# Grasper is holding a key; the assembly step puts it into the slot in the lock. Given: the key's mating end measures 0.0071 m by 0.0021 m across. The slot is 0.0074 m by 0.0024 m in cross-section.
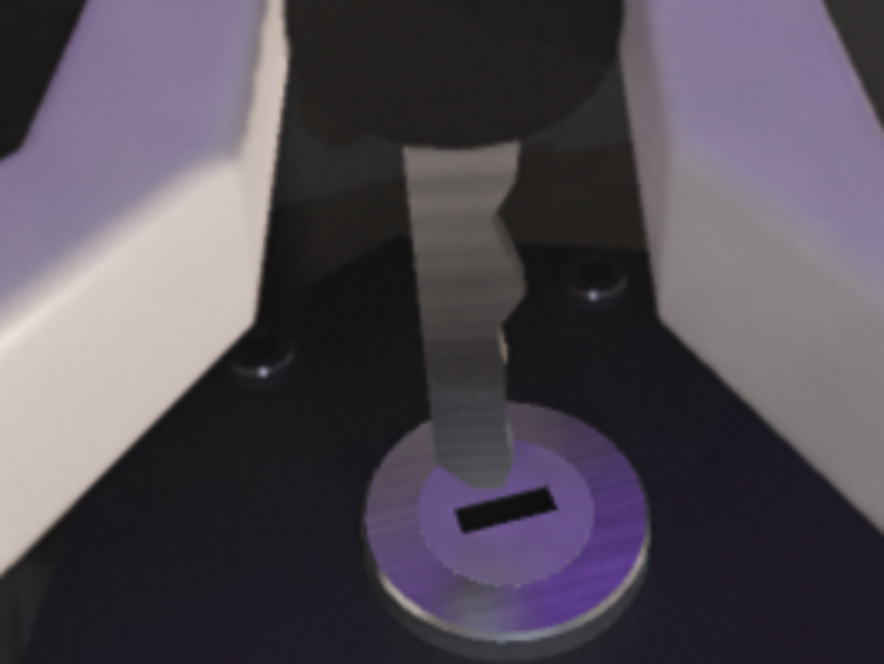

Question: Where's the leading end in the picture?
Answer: [488, 476]
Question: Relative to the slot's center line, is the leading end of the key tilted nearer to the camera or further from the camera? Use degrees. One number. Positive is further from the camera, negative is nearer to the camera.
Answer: 1.1
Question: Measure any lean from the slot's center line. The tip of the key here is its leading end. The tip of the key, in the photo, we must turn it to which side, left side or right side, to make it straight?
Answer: left
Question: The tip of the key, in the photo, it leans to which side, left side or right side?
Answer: right
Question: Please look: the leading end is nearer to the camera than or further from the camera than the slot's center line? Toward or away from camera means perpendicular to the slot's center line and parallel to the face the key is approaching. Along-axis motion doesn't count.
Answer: nearer
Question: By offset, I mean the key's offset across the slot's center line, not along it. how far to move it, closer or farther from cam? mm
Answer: farther, 2.2 mm
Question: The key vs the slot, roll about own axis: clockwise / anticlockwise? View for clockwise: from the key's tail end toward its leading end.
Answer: clockwise
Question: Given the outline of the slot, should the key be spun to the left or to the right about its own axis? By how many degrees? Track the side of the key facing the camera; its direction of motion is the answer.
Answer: 16.0° right
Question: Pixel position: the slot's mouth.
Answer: [505, 509]
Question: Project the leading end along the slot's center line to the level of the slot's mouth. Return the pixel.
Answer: [489, 534]
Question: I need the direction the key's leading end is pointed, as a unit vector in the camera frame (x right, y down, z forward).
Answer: [0.06, 0.81, 0.58]
